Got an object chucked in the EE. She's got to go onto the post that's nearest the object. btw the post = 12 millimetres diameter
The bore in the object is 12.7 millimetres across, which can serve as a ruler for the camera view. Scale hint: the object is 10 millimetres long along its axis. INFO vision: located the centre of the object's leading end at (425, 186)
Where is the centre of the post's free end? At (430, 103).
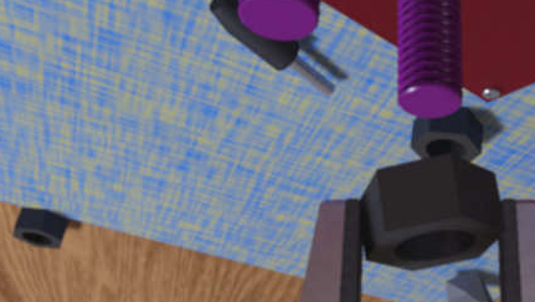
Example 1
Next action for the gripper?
Tilt the object's back end 8.0° to the left and 2.3° further from the camera, pivoting on its leading end. Move the object 0.9 mm to the right and 9.4 mm further from the camera. Then push it straight on.

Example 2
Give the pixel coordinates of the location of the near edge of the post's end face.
(430, 86)

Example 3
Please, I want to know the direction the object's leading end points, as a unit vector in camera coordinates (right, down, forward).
[-0.15, -0.92, 0.36]

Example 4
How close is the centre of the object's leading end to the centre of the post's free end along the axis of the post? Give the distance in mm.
19.8 mm

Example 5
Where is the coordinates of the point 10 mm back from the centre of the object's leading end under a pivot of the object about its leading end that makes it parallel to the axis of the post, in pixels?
(425, 246)

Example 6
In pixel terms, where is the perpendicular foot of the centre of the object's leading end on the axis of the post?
(431, 207)

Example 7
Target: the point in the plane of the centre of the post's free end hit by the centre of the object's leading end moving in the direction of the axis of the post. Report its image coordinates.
(424, 75)
